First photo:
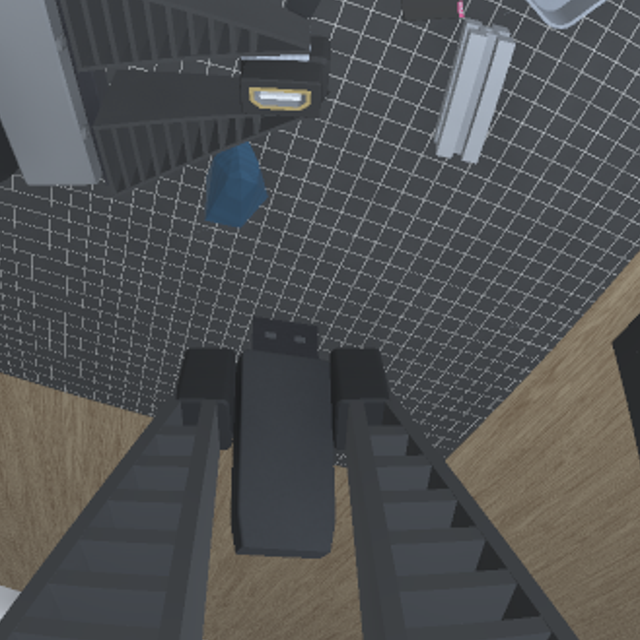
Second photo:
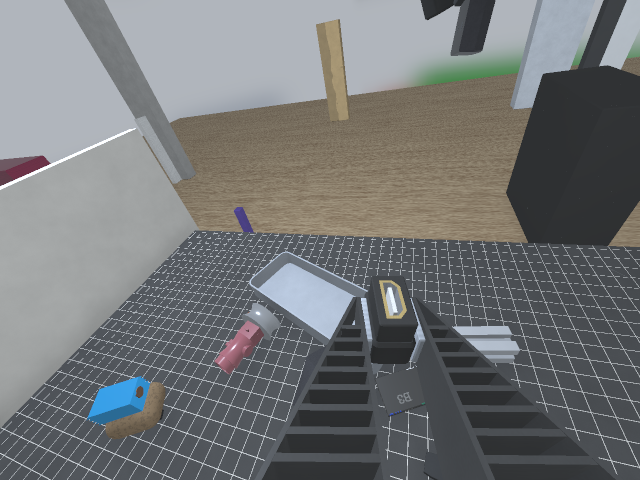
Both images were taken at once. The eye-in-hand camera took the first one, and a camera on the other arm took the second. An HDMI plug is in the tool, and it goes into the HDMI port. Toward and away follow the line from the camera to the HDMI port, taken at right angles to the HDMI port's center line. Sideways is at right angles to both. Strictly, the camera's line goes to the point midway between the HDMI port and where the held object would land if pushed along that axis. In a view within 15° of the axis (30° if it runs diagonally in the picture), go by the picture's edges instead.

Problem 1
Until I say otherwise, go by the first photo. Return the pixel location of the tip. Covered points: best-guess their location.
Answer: [282, 325]
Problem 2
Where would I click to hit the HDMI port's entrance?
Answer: [279, 99]
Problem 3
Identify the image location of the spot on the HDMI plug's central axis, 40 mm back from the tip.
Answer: [282, 509]
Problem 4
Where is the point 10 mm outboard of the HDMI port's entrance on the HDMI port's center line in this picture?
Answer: [275, 121]
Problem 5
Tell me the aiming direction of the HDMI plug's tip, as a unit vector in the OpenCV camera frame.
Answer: [0.00, -0.86, 0.51]
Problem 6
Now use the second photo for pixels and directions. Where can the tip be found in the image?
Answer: [465, 53]
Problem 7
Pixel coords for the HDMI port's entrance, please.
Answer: [392, 298]
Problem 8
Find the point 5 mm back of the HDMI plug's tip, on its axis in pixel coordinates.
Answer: [472, 23]
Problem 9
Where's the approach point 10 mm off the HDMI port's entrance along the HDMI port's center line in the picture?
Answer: [397, 278]
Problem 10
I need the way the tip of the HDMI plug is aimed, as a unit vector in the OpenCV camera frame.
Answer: [0.00, 0.84, 0.54]
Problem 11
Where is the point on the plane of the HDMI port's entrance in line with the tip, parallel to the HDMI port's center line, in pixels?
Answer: [403, 280]
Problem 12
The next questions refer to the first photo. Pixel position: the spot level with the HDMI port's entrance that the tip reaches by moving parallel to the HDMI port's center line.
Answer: [309, 116]
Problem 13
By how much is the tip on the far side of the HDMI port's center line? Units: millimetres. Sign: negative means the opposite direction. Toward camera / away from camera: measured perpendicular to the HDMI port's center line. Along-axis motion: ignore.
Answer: 5
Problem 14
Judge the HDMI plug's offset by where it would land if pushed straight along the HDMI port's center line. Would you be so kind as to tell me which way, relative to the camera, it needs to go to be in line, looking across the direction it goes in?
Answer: Toward the camera
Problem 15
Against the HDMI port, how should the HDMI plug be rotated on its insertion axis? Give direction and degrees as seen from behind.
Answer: Anticlockwise 15°
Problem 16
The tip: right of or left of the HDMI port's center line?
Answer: right
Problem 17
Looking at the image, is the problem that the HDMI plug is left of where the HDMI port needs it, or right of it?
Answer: It's right of it.
